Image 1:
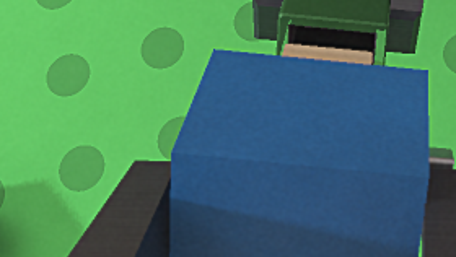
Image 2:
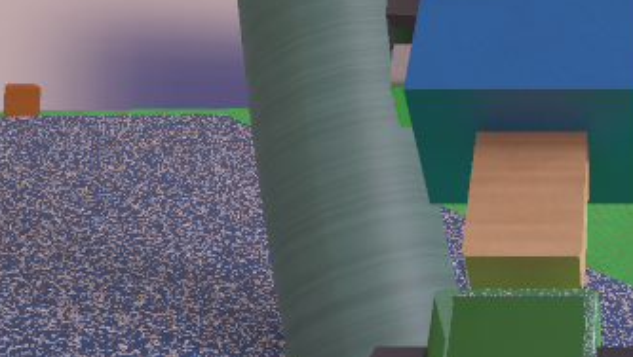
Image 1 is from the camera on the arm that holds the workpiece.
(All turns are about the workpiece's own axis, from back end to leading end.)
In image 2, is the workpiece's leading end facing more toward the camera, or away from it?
toward
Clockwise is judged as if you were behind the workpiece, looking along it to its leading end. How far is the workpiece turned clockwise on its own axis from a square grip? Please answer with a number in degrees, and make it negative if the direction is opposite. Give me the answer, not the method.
5
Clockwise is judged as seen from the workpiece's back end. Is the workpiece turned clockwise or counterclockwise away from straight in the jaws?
clockwise
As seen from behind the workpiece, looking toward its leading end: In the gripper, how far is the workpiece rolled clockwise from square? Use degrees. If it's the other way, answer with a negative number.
5
